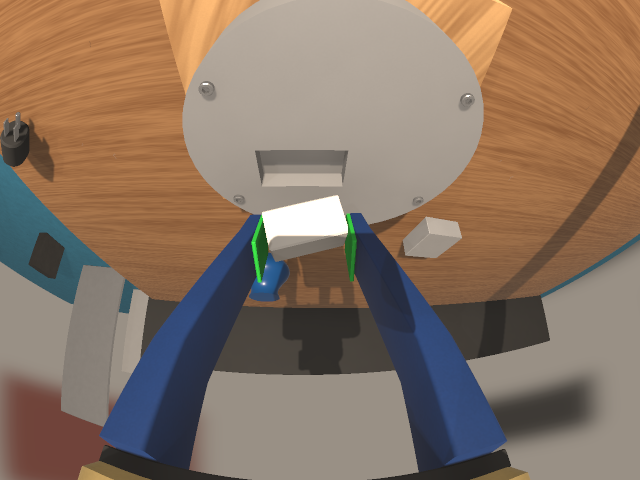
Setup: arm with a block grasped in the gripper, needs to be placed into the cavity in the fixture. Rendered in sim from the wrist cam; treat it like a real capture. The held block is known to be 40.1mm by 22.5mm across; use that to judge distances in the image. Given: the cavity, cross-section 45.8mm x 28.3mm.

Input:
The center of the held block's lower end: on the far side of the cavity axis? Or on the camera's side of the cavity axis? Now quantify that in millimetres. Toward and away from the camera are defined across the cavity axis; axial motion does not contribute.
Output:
far side, 17.7 mm
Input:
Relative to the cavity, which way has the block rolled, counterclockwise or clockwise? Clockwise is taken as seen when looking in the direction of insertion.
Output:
counterclockwise
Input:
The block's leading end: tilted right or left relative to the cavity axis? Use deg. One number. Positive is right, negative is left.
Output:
-14
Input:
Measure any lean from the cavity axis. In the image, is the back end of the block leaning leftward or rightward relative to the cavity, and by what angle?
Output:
Rightward, 14°
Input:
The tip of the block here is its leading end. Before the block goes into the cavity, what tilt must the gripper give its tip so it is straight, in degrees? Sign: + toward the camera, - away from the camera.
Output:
-9°
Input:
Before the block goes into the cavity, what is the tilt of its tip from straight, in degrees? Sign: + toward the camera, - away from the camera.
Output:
+9°
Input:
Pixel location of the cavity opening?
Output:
x=301, y=169
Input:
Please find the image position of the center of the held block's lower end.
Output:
x=300, y=211
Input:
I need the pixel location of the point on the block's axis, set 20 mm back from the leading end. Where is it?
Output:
x=309, y=245
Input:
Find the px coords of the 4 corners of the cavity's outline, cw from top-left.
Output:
x=254, y=150, x=348, y=150, x=342, y=186, x=261, y=186
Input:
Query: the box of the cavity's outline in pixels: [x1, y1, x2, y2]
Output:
[254, 150, 348, 186]
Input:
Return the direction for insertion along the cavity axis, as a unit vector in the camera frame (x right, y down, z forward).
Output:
[-0.02, -0.88, 0.47]
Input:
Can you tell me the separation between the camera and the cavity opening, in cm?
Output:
15.0 cm
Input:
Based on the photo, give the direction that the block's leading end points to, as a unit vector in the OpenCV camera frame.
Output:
[-0.25, -0.92, 0.31]
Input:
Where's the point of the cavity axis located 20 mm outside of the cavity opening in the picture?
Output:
x=301, y=199
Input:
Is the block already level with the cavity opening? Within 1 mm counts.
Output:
no
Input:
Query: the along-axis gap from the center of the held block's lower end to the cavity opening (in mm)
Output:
14.9 mm
